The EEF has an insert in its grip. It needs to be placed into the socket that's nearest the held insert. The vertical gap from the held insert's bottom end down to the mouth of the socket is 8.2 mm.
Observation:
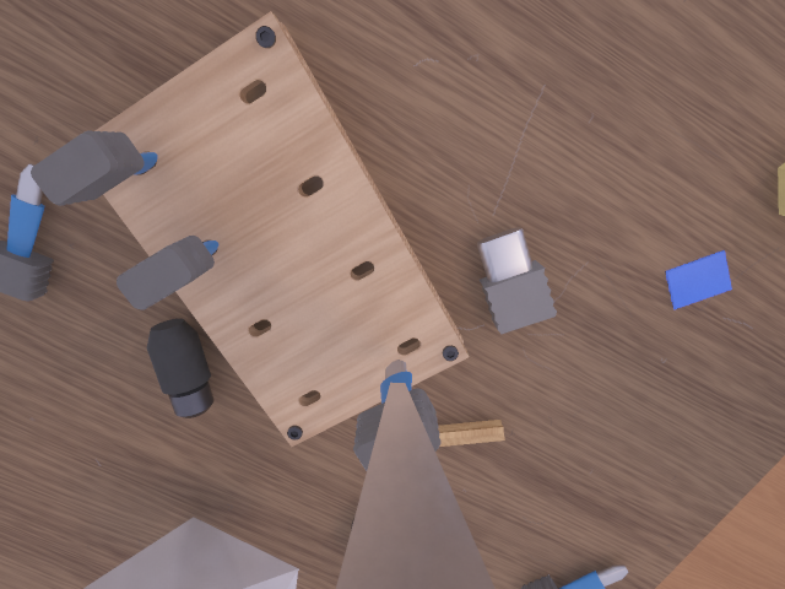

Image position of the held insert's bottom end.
(395, 362)
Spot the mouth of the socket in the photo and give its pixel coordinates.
(408, 347)
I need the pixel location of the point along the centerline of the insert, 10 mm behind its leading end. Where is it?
(395, 375)
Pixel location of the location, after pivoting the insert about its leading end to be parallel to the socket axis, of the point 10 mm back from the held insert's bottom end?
(395, 375)
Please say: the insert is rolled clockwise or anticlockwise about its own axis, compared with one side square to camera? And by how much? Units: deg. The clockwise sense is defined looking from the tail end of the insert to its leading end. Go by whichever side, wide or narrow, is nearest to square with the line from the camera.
anticlockwise, 26°
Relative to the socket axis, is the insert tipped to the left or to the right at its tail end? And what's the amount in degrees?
0°
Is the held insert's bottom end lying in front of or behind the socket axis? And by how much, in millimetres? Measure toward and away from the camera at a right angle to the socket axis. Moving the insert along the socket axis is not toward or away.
behind, 2.4 mm
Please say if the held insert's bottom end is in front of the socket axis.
no
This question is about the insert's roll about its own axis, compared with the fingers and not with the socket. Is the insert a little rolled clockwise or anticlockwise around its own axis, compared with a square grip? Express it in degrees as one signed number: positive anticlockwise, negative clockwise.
+30
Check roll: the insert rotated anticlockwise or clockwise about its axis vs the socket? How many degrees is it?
clockwise, 3°
